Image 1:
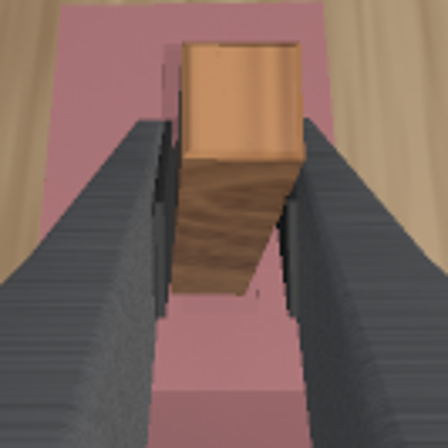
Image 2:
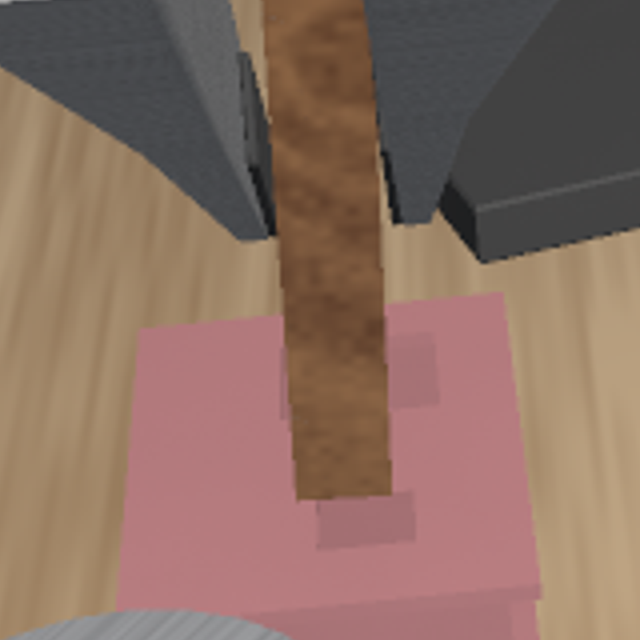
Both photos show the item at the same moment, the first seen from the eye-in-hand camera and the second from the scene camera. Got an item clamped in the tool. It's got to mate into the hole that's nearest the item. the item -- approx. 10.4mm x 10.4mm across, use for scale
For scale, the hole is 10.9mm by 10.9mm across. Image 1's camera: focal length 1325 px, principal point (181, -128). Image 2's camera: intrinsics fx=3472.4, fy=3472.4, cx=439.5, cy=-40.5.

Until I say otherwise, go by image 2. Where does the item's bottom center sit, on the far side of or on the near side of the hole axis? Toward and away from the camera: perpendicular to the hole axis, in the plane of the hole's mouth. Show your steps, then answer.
Image 2: bottom at (342, 465), hole at (366, 520)
Image 1: bottom at (207, 257), hole at (220, 277)
Let g be the gap along the axis, d the offset away from image 2's camera, and s the offset to the right in image 2
s ≈ -1.9 mm
In image 2 it looks 6.2 mm out along the axis: 0.86 g + 0.51 d = 6.2
In image 1 it looks 2.8 mm out along the axis: 0.47 g + 0.88 d + 0.03 s = 2.8
Solving: g = 7.7 mm, d = -0.9 mm
Final answer: Near side
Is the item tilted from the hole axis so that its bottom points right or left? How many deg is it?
Left, 2°
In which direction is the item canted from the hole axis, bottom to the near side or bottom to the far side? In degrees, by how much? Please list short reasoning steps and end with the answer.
If it were straight, the item would be seen about 60° from end-on
It's seen about 41° from end-on
Its top leans 60 - 41 = 19° to the near side, so its bottom points to the far side
Final answer: Far side, 19°
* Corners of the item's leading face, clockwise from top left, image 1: (174, 224), (239, 224), (240, 291), (174, 290)
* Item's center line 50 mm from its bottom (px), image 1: (225, 177)
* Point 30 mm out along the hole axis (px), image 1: (218, 164)
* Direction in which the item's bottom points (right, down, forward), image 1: [-0.02, 0.43, 0.90]
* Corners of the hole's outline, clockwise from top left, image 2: (316, 500), (413, 490), (417, 540), (317, 551)
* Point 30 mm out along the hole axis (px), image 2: (338, 277)
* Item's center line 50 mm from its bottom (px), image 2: (323, 132)
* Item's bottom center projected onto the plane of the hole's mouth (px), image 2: (349, 526)
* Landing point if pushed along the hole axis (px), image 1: (208, 283)
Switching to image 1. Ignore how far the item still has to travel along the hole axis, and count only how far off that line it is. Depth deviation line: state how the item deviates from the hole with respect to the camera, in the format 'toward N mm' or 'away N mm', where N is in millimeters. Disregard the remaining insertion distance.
toward 0.9 mm
